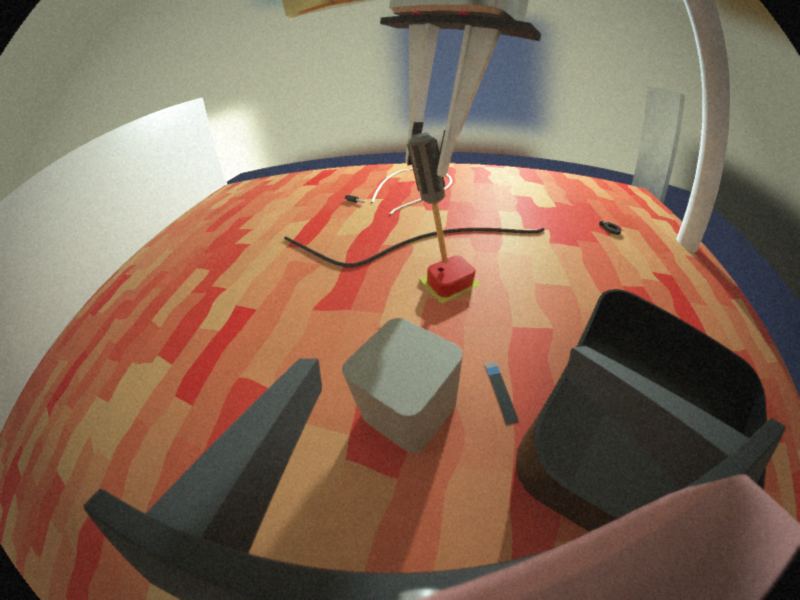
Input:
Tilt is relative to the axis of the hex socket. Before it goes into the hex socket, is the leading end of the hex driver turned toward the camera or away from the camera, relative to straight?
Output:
toward
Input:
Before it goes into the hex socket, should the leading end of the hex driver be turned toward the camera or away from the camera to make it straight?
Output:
away
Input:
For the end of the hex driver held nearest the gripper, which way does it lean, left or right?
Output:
left
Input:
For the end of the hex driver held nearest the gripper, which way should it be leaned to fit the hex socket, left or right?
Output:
right
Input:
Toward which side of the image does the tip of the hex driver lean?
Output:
Right
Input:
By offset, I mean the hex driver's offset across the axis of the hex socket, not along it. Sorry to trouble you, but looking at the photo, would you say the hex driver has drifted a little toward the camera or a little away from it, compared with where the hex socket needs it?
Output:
away
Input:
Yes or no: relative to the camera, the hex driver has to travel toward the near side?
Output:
Yes
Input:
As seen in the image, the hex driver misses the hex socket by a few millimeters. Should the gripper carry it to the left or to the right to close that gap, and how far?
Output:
To the left, 3.2 mm
